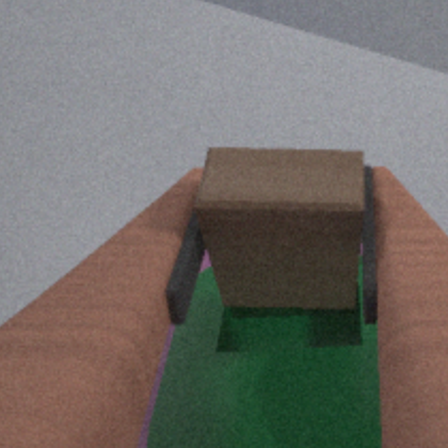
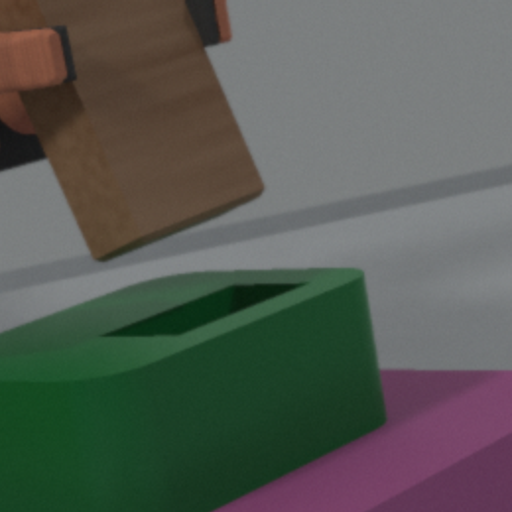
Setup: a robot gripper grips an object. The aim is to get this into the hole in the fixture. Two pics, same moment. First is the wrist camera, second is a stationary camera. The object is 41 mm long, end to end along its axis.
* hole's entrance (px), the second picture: (206, 309)
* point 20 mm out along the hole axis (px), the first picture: (286, 248)
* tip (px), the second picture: (183, 229)
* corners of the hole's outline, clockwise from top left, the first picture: (227, 287), (358, 281), (362, 345), (215, 352)
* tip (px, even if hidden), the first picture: (291, 280)
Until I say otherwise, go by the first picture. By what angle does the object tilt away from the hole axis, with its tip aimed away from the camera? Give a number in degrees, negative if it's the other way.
17.0
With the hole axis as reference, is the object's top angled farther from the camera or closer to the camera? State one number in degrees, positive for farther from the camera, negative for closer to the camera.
-17.0
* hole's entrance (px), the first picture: (291, 314)
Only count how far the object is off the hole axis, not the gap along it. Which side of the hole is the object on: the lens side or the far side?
the lens side
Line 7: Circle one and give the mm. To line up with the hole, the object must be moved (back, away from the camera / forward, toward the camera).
Back, away from the camera, 1 mm
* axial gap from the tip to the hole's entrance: 1.2 cm
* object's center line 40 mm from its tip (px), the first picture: (282, 176)
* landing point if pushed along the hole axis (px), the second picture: (198, 310)
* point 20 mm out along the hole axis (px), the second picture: (180, 169)
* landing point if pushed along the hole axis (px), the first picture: (294, 318)
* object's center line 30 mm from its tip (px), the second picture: (93, 27)
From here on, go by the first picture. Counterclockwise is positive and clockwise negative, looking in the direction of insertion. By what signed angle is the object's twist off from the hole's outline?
-2.7°
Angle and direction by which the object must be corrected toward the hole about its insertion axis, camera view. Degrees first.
2.7° counterclockwise
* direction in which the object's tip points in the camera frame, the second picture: [0.40, 0.90, 0.19]
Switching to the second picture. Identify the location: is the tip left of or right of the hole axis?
left
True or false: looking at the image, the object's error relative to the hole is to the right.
False
